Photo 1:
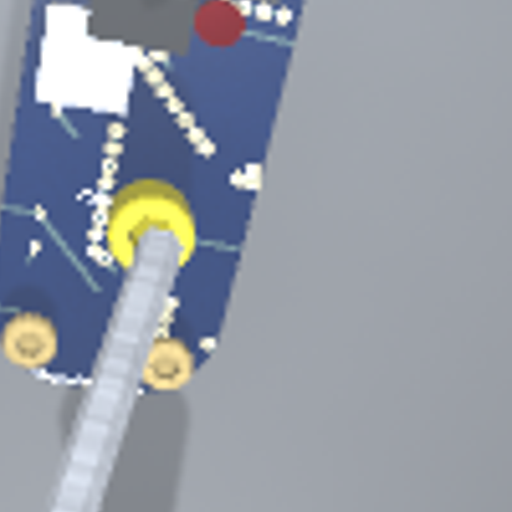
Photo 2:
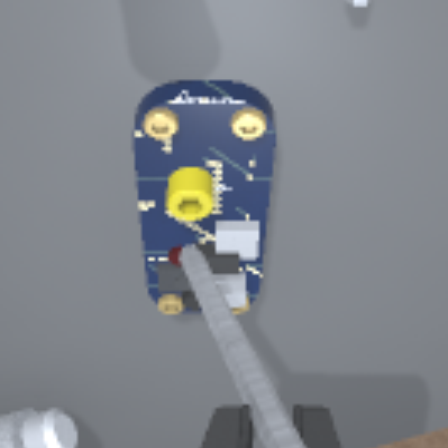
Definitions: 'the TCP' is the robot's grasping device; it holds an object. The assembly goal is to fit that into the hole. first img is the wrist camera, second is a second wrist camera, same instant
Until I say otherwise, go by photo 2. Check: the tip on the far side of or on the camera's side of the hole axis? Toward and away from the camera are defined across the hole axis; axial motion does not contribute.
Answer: Far side

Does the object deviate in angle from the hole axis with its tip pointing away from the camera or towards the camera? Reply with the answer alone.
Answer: Away

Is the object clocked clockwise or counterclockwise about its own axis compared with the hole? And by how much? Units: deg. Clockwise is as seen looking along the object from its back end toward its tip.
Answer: Hard to tell from this view: probably between 1.0° clockwise and 30.0° counterclockwise. I'd look again from closer, or from another side.

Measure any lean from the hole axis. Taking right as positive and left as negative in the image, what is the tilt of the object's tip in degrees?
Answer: -10.0°

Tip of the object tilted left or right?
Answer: Left
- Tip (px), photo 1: x=162, y=240
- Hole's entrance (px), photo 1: x=152, y=237
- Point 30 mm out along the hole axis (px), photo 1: x=166, y=360
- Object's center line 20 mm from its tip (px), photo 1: x=107, y=403
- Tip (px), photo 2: x=190, y=254
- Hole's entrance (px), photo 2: x=190, y=206
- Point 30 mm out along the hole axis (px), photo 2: x=189, y=339
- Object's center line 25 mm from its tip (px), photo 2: x=216, y=309
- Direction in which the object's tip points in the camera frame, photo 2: [-0.31, -0.44, 0.84]
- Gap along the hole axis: 9.3 mm
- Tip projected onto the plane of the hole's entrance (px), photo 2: x=190, y=217
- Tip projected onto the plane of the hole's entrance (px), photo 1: x=158, y=210
